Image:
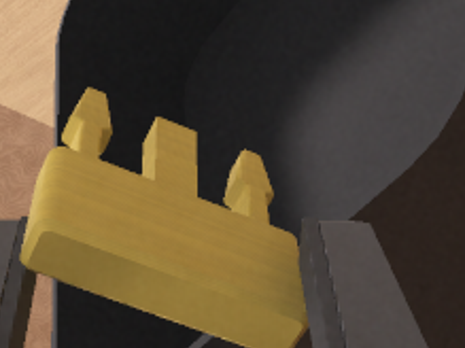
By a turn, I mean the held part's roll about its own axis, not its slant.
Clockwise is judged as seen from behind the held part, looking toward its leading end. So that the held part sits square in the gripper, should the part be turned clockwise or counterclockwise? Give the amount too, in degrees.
counterclockwise, 24.1°
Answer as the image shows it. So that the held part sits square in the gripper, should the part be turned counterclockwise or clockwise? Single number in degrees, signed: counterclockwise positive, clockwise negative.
24.1
